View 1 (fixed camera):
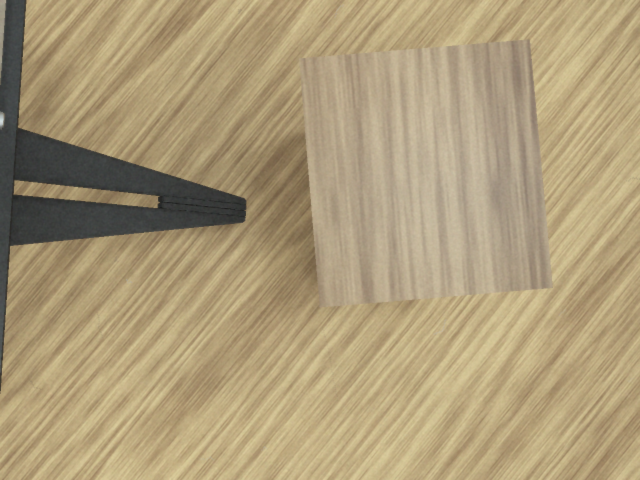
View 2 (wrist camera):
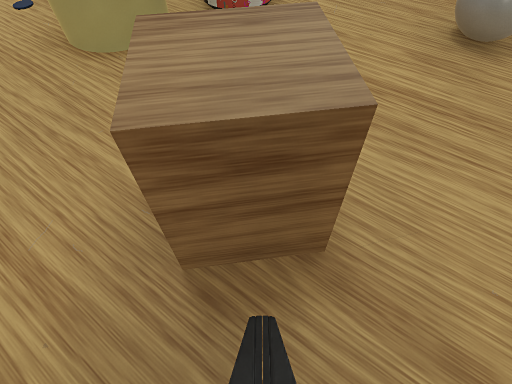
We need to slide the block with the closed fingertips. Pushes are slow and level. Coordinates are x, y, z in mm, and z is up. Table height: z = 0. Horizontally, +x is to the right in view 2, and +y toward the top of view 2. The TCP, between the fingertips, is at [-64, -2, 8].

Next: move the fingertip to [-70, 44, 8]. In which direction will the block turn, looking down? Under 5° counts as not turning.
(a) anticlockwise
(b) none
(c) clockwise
b
